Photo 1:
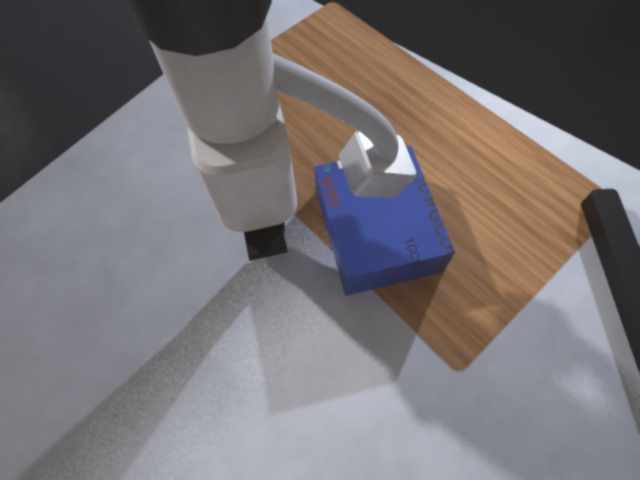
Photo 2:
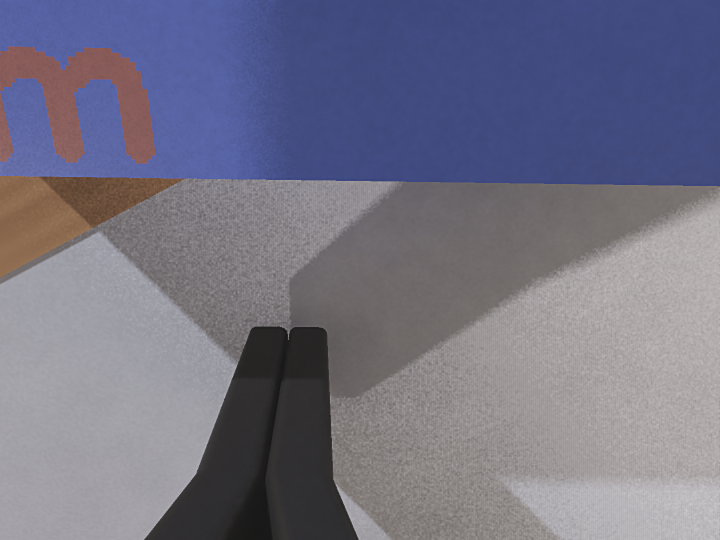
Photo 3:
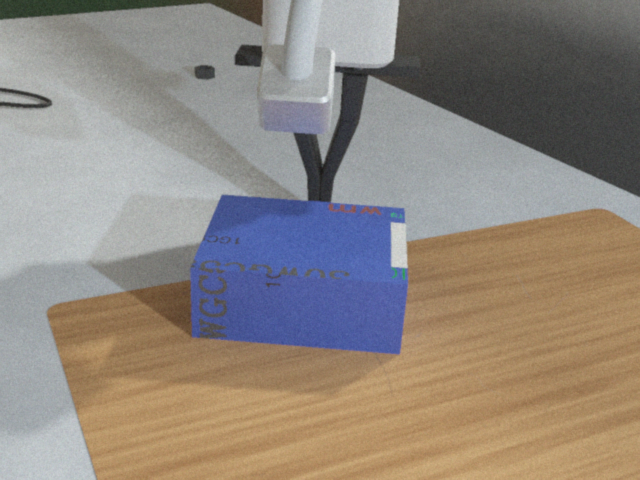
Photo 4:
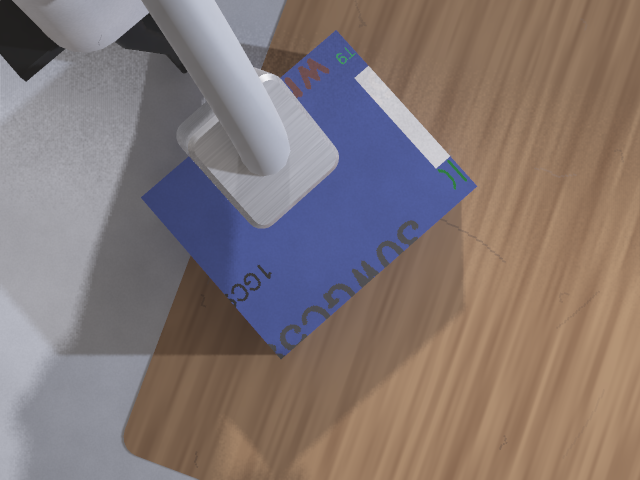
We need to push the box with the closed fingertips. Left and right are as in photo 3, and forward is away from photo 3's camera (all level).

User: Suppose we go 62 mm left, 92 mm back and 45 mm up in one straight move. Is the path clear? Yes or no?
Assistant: No
